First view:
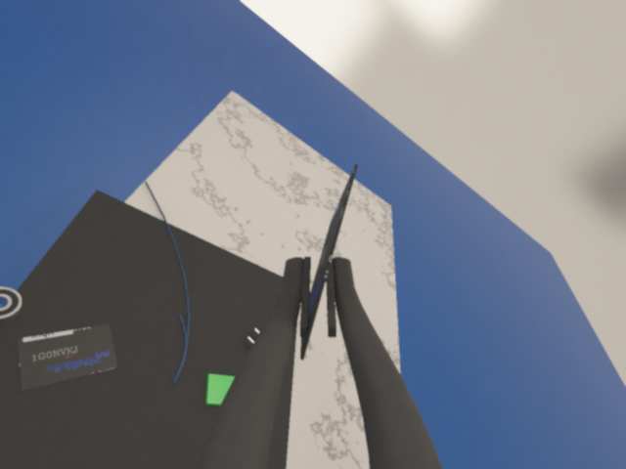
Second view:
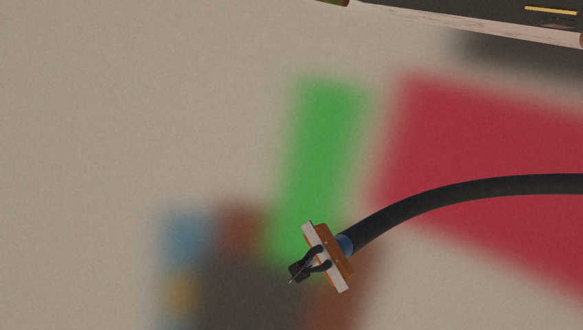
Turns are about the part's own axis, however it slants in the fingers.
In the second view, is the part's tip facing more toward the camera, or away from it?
toward
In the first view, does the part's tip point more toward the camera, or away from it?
away
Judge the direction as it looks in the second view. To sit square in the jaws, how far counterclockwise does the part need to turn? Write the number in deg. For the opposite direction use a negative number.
-15.9
